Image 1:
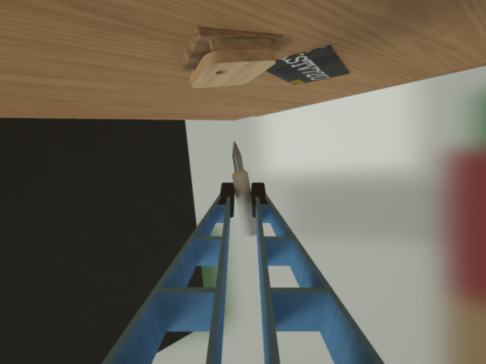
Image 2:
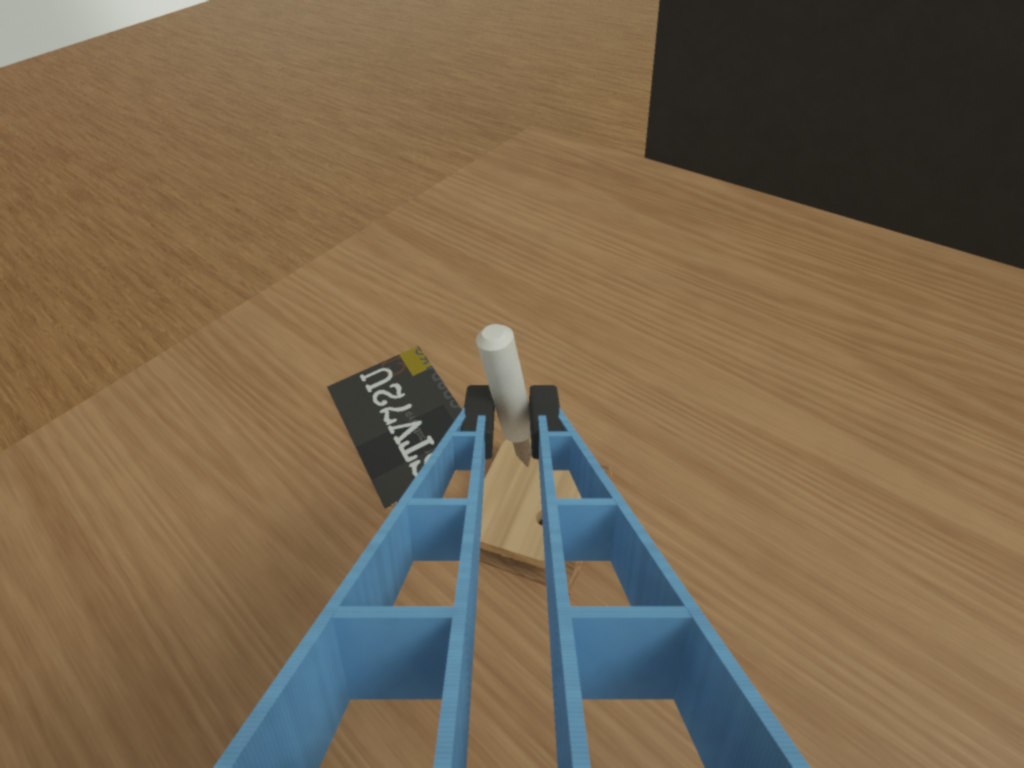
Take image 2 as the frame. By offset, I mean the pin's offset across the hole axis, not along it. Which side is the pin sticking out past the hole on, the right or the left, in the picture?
left
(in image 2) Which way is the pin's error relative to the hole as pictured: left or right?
Left
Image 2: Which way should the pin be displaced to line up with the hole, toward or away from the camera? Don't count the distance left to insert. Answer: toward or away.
away
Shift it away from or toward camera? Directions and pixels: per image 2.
Away
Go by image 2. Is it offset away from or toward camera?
Toward
